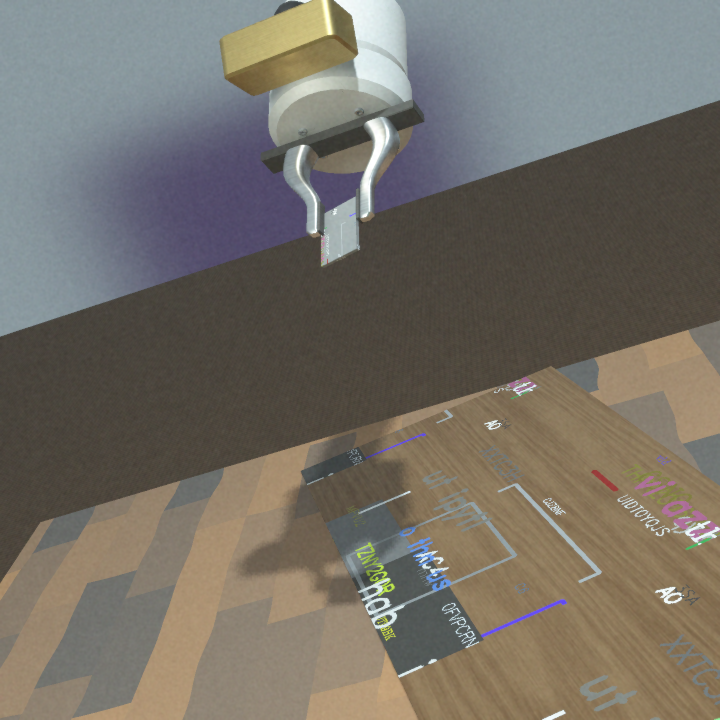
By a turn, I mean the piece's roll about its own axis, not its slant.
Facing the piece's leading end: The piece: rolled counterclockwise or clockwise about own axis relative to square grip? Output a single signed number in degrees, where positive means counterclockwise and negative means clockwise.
13
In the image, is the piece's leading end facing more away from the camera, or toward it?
toward
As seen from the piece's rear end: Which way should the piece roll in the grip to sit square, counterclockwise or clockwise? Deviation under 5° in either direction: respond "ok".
counterclockwise
